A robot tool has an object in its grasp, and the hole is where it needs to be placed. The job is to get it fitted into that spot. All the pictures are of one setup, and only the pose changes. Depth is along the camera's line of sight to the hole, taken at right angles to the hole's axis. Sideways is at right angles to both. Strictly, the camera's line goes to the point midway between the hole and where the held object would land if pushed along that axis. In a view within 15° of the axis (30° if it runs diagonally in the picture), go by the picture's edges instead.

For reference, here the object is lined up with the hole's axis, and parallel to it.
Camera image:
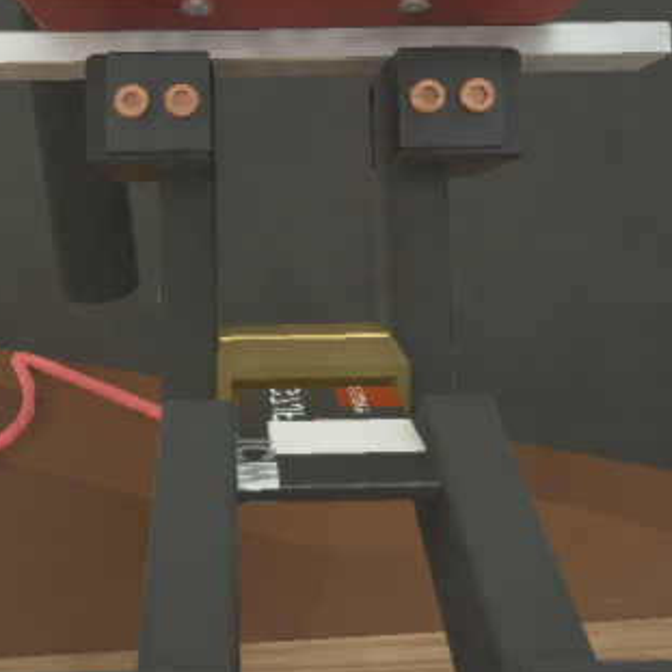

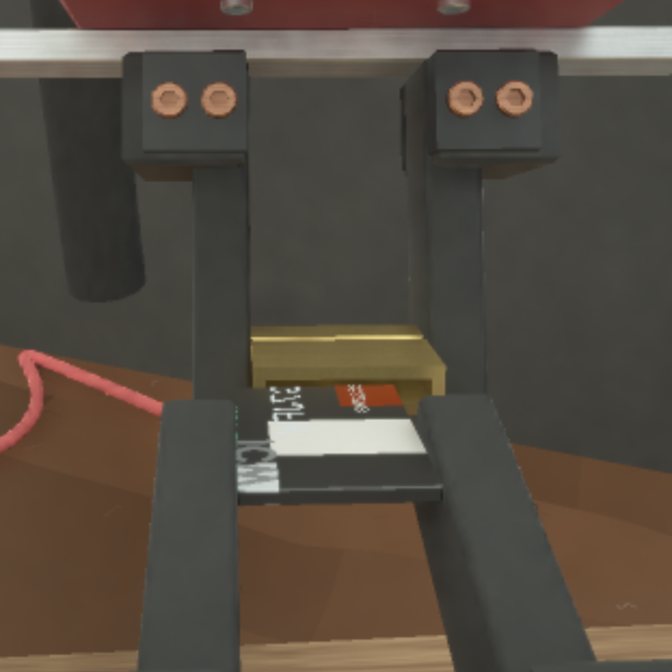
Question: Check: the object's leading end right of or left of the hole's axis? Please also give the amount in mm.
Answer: Left, 5 mm
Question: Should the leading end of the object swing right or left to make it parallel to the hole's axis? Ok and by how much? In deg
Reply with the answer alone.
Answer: 0°
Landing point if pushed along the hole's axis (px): [313, 389]
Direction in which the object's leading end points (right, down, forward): [-0.01, -0.17, 0.99]
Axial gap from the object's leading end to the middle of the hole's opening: 2 mm

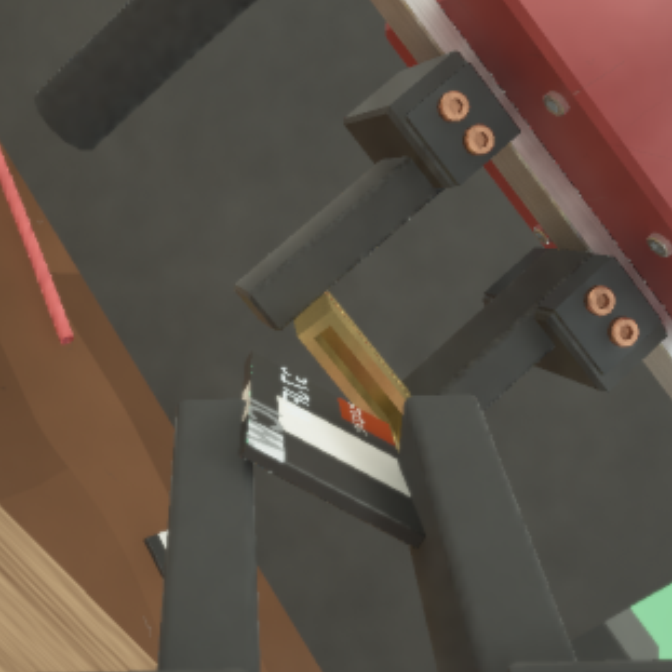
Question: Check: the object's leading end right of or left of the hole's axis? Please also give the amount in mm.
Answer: Left, 8 mm
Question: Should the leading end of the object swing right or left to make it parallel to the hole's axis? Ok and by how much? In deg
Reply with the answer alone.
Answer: Left, 2°
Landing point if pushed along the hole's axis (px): [304, 345]
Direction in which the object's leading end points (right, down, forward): [0.02, -0.17, 0.99]
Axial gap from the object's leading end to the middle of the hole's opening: 23 mm

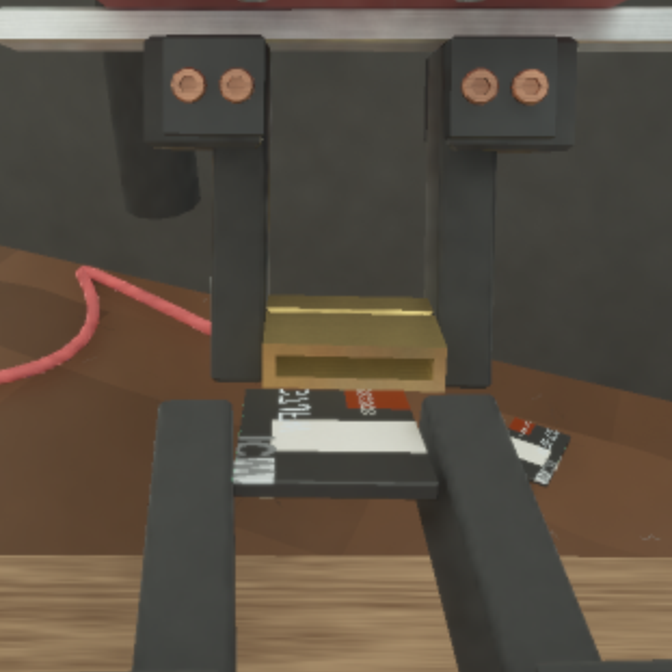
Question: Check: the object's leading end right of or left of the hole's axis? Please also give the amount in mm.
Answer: Left, 5 mm
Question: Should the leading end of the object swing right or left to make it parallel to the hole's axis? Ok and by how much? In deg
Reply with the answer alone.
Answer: Right, 1°
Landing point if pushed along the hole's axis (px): [322, 367]
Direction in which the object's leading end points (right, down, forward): [0.05, -0.13, 0.99]
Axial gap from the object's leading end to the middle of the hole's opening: 10 mm

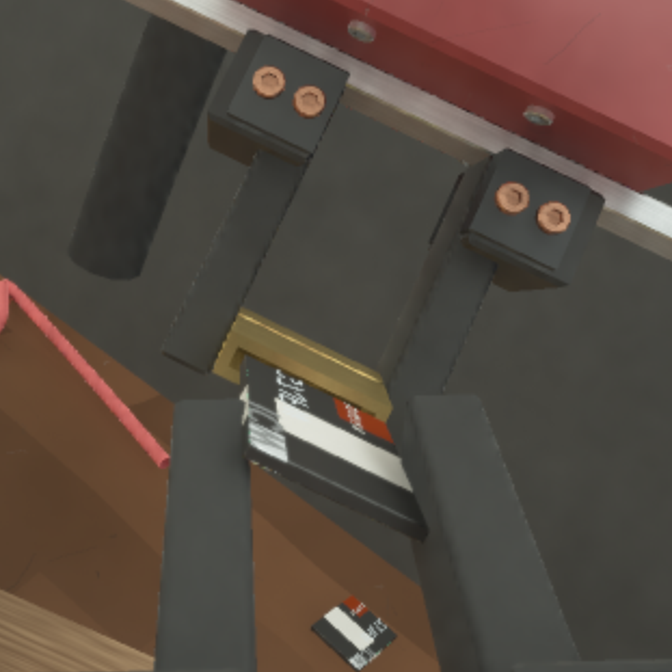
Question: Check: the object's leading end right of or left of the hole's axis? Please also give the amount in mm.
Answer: Right, 2 mm
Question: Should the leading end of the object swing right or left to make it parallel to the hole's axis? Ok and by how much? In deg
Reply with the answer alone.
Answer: Right, 4°
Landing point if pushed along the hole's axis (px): [311, 372]
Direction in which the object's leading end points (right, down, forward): [-0.01, -0.15, 0.99]
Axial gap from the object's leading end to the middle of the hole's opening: 13 mm

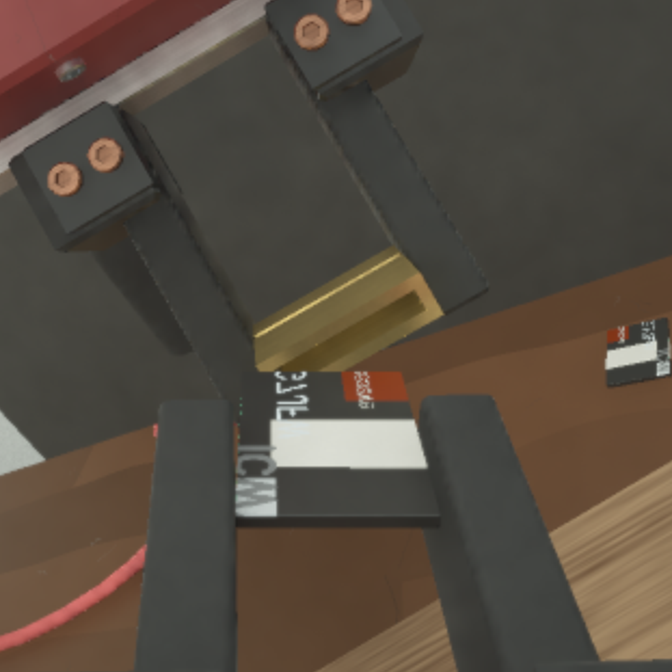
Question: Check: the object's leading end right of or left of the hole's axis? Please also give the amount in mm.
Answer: Left, 6 mm
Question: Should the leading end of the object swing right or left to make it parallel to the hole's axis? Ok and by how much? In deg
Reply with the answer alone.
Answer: Left, 6°
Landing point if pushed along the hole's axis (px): [316, 363]
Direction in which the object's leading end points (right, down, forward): [0.02, -0.35, 0.94]
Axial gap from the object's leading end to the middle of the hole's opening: 6 mm

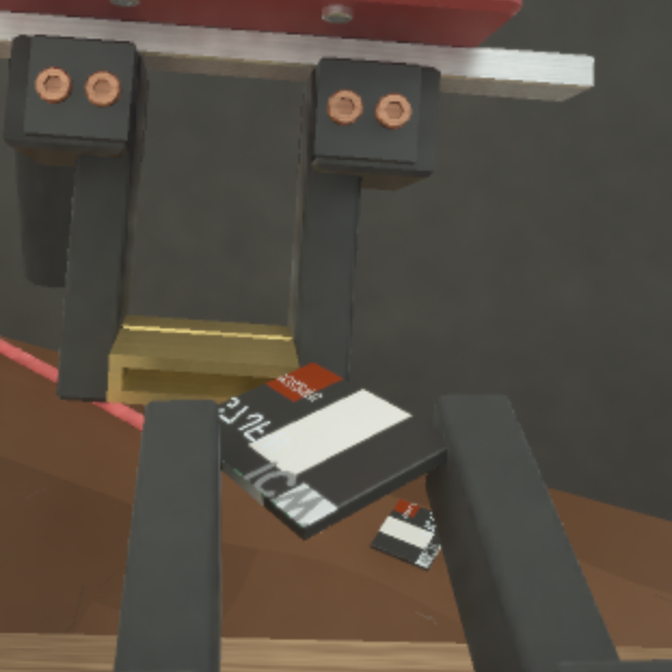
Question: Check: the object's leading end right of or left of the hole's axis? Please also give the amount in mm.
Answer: Right, 7 mm
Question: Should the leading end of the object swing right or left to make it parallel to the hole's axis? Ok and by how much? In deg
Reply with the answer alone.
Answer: Right, 30°
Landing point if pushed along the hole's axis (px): [248, 383]
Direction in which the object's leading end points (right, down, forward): [-0.50, -0.16, 0.85]
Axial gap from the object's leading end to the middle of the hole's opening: 6 mm

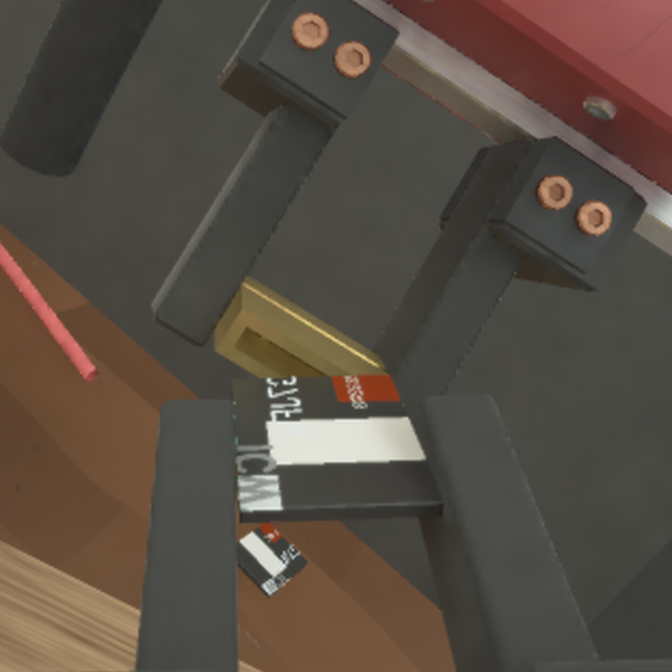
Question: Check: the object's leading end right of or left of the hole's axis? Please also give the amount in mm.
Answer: 0 mm
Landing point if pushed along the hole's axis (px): [310, 379]
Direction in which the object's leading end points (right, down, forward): [-0.04, -0.28, 0.96]
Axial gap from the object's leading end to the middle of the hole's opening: 1 mm
